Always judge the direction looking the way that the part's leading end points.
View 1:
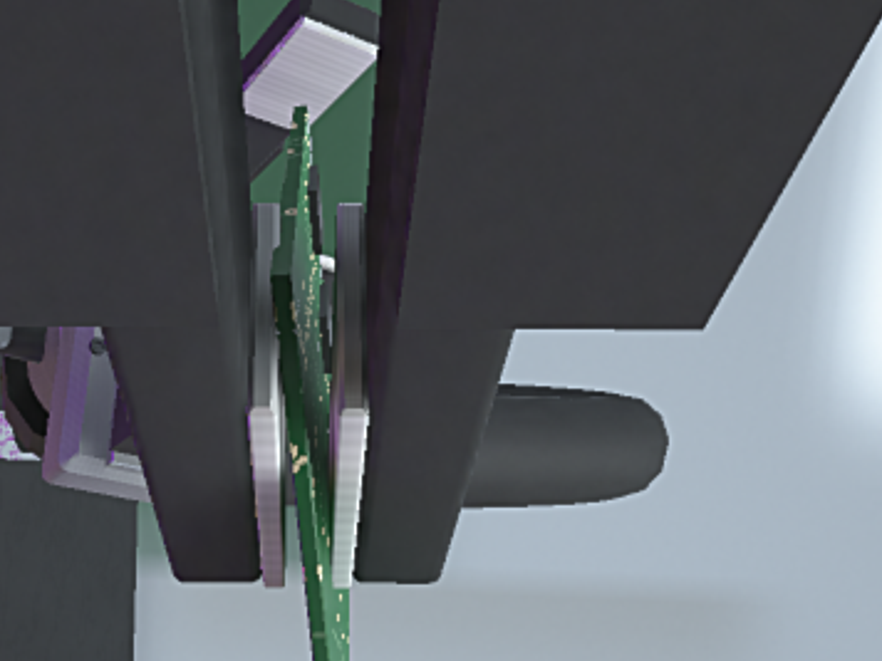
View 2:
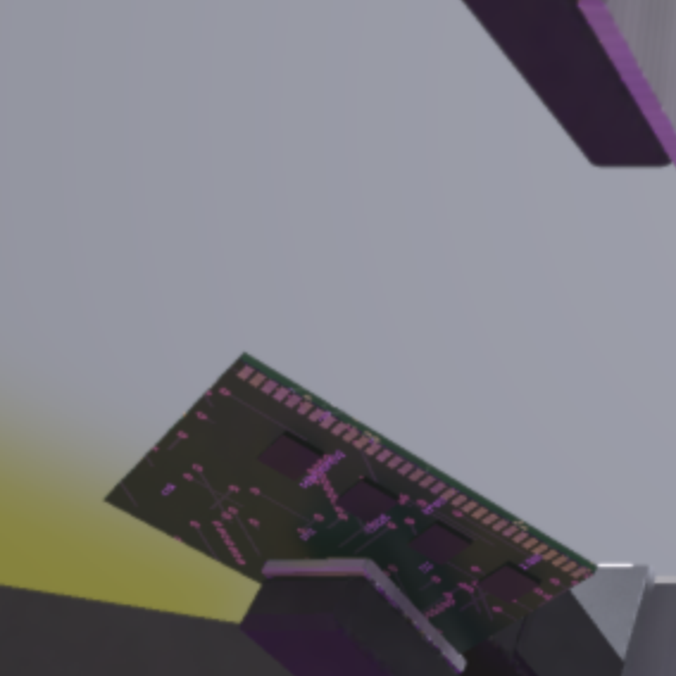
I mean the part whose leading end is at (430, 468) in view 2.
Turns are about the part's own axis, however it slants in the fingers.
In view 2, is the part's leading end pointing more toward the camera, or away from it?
toward
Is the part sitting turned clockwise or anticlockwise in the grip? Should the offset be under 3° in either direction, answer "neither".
anticlockwise
